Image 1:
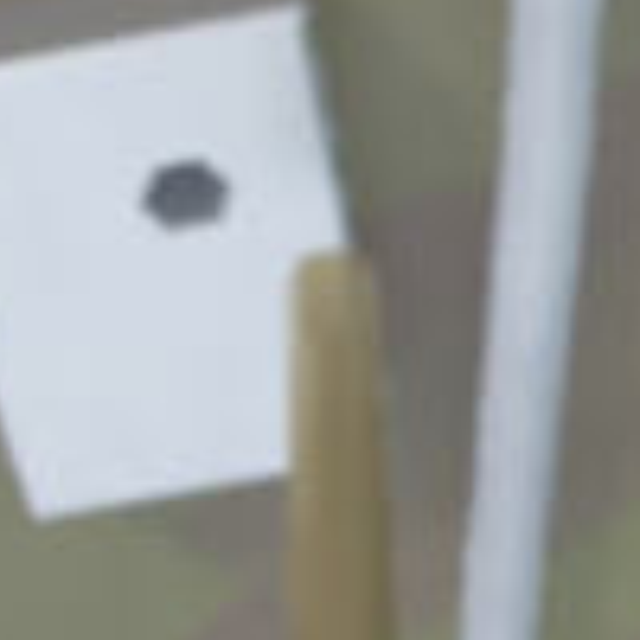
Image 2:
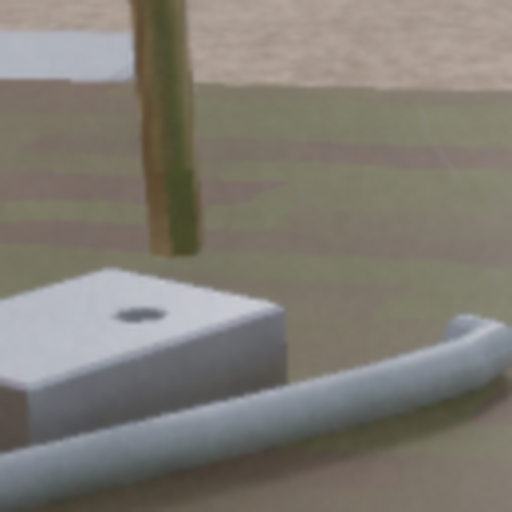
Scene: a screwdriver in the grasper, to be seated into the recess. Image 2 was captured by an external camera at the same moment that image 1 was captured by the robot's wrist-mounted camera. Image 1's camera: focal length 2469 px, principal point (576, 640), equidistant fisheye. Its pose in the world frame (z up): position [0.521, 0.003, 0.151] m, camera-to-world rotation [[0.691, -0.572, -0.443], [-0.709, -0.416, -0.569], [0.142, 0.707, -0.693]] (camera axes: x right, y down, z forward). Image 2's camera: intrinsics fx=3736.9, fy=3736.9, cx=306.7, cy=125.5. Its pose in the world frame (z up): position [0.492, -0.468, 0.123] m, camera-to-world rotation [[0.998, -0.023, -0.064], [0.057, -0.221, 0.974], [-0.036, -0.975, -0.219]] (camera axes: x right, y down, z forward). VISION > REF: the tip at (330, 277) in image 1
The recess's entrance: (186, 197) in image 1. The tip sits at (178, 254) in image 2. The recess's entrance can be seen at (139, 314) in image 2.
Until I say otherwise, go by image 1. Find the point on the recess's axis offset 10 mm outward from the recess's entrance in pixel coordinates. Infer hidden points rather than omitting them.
(189, 283)
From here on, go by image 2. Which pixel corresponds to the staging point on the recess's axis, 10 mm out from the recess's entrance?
(135, 229)
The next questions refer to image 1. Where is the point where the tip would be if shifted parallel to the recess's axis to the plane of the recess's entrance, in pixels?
(322, 200)
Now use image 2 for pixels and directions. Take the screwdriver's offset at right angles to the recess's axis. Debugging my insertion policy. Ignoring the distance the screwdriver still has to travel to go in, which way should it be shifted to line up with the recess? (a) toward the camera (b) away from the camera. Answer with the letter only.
b
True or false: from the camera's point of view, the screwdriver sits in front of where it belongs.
True
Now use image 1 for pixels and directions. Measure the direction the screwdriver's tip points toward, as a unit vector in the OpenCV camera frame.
[-0.10, -0.72, 0.69]
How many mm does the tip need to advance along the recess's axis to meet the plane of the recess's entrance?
9.0 mm
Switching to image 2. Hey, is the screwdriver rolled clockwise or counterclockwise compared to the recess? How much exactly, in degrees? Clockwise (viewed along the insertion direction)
Counterclockwise, 2°
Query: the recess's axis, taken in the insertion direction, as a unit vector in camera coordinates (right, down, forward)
[0.04, 0.98, 0.22]
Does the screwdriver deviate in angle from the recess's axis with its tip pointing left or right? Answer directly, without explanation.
Right
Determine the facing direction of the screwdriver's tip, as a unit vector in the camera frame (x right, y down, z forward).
[0.07, 0.98, 0.19]
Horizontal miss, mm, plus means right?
4.7 mm
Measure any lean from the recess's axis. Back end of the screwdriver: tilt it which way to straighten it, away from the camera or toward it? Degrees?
Toward the camera, 2°
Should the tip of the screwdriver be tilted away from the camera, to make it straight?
Yes
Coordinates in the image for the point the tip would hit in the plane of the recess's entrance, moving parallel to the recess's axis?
(181, 332)
